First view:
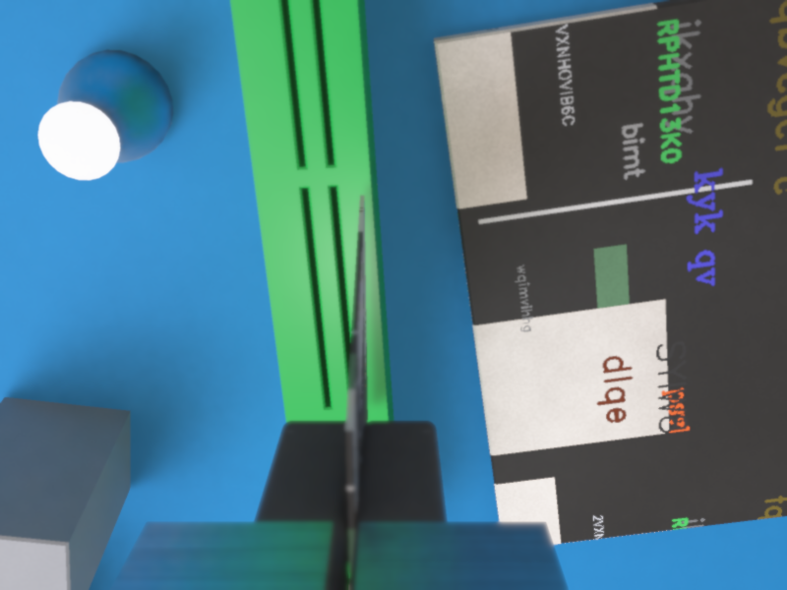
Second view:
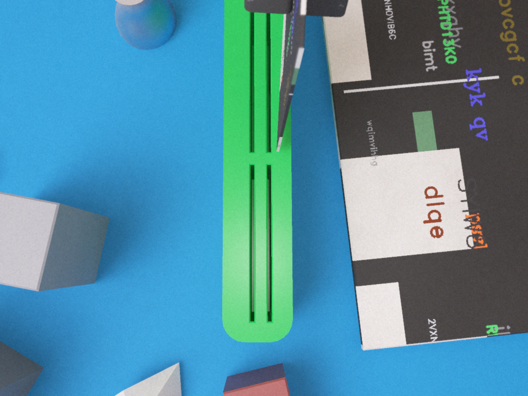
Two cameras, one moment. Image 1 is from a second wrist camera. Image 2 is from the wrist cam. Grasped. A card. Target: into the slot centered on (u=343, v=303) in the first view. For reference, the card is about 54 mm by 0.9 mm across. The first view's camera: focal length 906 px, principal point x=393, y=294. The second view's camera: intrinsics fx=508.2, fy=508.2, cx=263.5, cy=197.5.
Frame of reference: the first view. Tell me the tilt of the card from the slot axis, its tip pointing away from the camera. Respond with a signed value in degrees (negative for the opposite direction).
1
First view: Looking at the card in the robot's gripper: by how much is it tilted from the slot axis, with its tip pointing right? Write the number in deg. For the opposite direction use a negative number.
-1
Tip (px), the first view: x=364, y=311
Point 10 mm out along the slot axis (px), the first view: x=341, y=324
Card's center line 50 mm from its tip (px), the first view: x=359, y=444
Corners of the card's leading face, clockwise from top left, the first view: x=360, y=201, x=364, y=201, x=367, y=410, x=363, y=410
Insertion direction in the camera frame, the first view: [0.00, -0.44, 0.90]
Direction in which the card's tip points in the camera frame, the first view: [-0.01, -0.43, 0.90]
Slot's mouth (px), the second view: x=268, y=78
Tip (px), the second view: x=281, y=77
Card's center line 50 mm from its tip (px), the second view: x=292, y=7
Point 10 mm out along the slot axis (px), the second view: x=269, y=67
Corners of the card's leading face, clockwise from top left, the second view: x=283, y=10, x=286, y=10, x=279, y=148, x=276, y=147
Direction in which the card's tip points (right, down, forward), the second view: [-0.02, 0.13, 0.99]
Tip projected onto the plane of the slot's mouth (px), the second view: x=281, y=80
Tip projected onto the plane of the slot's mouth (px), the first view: x=364, y=306
